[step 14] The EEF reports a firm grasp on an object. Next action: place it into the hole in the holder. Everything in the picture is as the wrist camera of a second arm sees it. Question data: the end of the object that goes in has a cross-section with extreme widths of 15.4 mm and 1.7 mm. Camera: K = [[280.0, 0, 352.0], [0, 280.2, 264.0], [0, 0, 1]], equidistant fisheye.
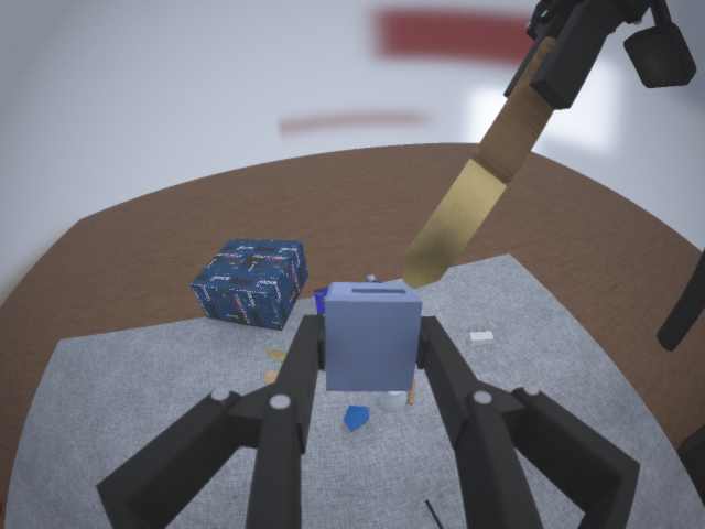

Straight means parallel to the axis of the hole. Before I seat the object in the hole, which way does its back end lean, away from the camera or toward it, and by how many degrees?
Toward the camera, by 7.3 degrees.
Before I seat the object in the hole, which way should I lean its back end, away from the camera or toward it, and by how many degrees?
Away from the camera, by 7.3 degrees.
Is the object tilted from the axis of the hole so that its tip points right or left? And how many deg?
Left, 31.6°
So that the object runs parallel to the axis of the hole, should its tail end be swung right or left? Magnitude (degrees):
Left, 31.6°
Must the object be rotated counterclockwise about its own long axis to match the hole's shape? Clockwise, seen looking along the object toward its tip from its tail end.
Yes
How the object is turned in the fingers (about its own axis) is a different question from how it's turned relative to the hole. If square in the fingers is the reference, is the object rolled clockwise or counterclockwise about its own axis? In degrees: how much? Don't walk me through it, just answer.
Clockwise, 11.8°
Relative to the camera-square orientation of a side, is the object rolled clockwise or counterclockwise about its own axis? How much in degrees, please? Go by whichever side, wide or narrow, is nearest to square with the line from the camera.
Counterclockwise, 10.0°
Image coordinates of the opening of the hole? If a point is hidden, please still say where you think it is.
(378, 290)
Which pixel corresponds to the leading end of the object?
(408, 285)
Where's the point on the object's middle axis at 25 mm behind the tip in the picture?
(450, 228)
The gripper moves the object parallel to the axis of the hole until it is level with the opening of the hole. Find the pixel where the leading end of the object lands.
(408, 291)
